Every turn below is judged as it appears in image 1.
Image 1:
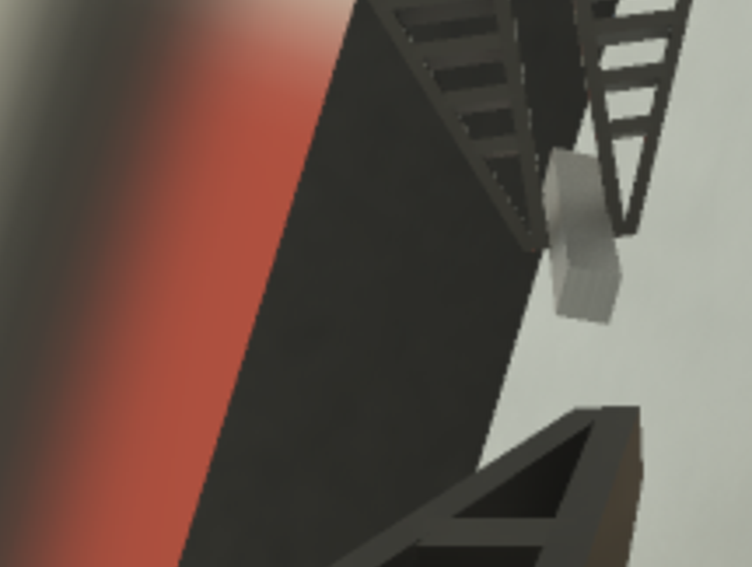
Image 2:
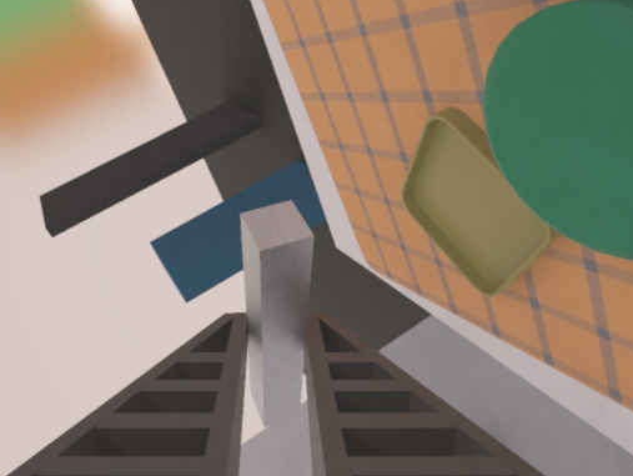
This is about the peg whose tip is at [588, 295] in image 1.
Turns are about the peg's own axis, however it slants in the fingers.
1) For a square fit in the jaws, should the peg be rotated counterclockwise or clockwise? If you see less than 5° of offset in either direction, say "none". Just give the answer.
Counterclockwise
